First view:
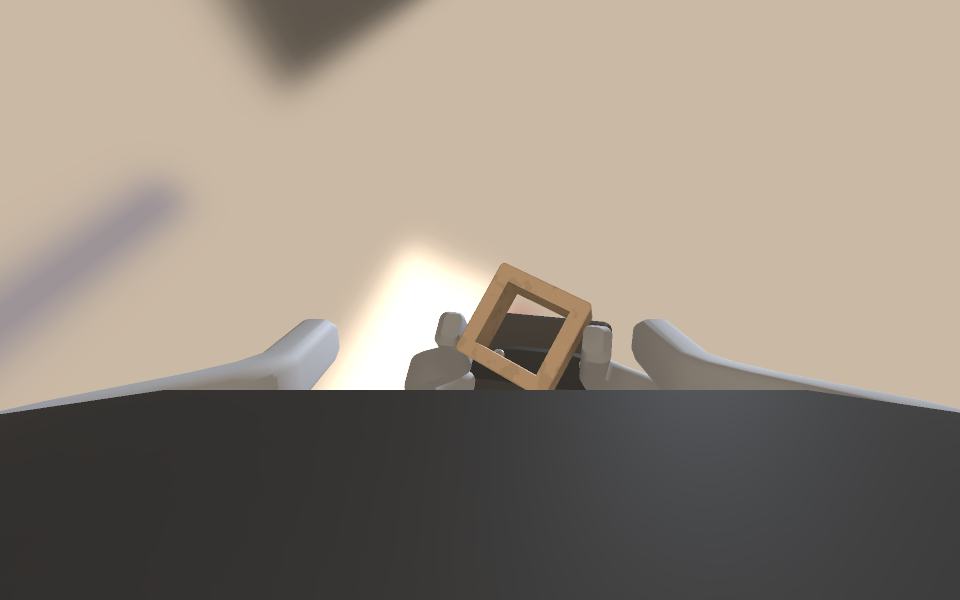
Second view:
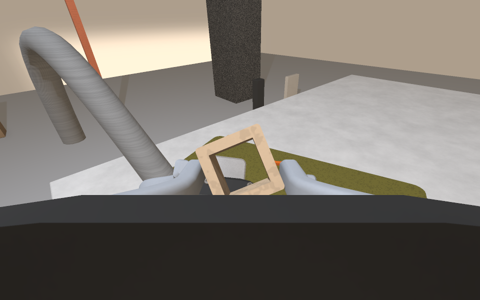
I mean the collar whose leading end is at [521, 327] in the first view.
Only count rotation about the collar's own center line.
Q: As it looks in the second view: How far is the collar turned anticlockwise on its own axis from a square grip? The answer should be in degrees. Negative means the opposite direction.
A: 22
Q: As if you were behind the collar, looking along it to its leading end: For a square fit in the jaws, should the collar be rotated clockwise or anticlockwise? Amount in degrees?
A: 22° clockwise
